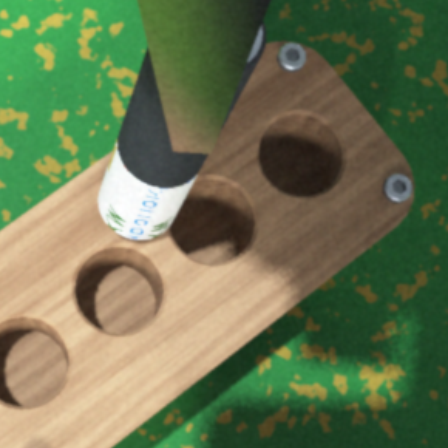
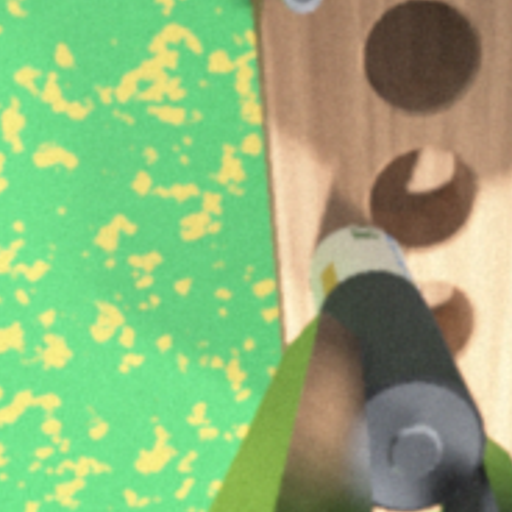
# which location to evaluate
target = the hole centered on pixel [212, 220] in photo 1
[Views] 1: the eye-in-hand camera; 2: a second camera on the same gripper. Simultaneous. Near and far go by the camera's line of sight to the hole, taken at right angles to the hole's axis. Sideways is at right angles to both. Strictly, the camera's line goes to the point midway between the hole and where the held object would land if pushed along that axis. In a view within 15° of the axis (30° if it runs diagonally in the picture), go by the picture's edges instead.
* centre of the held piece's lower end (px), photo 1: (136,204)
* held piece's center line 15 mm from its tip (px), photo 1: (154,163)
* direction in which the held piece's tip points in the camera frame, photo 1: [-0.18, 0.27, 0.95]
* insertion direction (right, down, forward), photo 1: [-0.08, 0.13, 0.99]
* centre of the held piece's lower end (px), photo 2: (357,272)
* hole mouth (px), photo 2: (423,200)
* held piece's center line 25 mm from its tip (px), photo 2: (379,340)
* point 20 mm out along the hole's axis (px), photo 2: (460,265)
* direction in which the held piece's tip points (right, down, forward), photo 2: [-0.16, -0.21, 0.97]
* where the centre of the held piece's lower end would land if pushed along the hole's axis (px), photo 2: (356,268)
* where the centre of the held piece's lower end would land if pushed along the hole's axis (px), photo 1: (136,206)

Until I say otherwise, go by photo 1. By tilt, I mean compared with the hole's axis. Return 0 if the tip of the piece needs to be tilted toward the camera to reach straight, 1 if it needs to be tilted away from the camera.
1

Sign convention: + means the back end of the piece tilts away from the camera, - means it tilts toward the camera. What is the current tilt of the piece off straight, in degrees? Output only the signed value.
+10

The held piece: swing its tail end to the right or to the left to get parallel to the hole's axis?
left
